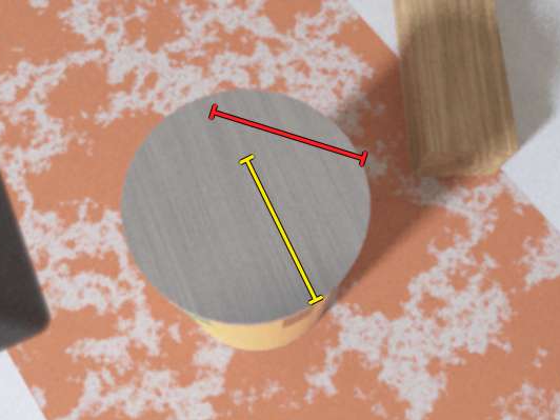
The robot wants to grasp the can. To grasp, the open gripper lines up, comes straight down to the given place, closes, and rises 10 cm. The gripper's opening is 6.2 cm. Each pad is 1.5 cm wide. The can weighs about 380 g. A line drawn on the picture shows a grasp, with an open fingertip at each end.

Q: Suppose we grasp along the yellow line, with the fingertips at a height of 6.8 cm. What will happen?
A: A finger hits the can on the way in.
